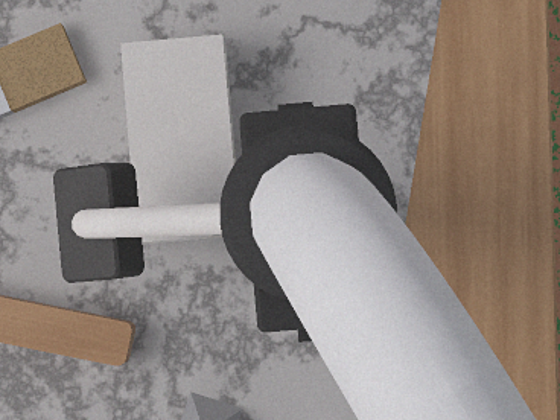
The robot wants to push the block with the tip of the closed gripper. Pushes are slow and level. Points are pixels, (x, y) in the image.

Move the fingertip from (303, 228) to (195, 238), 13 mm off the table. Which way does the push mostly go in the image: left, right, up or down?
left

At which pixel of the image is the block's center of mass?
(182, 141)

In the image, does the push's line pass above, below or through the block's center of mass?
Below it

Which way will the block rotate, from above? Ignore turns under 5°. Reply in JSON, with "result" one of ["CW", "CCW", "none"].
{"result": "CW"}
